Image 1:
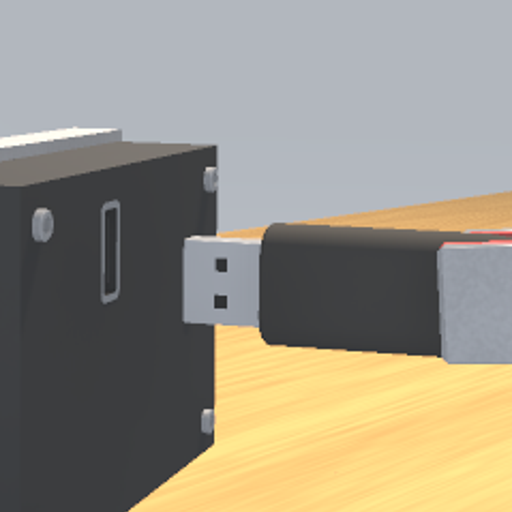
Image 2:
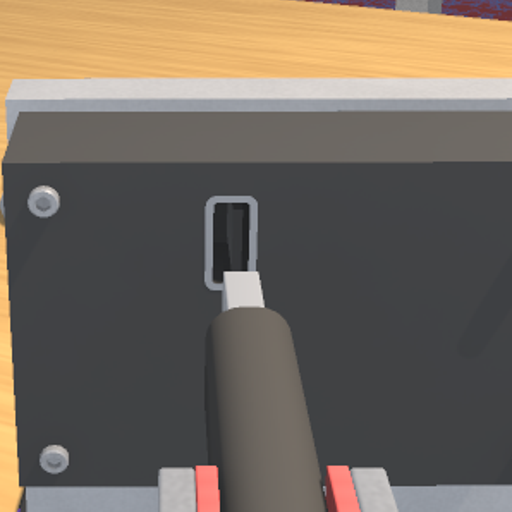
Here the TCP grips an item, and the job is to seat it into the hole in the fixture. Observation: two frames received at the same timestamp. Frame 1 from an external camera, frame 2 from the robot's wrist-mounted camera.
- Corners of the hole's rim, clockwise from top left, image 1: (104, 210), (117, 206), (116, 291), (103, 296)
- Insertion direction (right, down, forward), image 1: [-0.96, -0.04, 0.27]
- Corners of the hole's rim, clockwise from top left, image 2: (213, 202), (250, 202), (248, 283), (212, 283)
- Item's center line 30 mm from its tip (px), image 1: (393, 291)
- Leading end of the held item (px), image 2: (239, 312)
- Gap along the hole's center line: 11.7 mm
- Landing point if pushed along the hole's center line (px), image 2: (233, 265)
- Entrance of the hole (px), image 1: (110, 251)
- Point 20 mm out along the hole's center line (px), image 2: (241, 325)
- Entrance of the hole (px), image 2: (231, 243)

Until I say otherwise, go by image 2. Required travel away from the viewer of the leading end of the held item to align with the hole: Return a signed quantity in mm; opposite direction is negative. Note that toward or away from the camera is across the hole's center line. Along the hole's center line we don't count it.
-3.4

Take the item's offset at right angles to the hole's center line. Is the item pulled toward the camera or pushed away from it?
pushed
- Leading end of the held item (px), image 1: (187, 278)
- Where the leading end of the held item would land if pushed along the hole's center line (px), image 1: (111, 274)

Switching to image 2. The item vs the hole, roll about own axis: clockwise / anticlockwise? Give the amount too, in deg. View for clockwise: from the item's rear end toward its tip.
0°
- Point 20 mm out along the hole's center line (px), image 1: (242, 258)
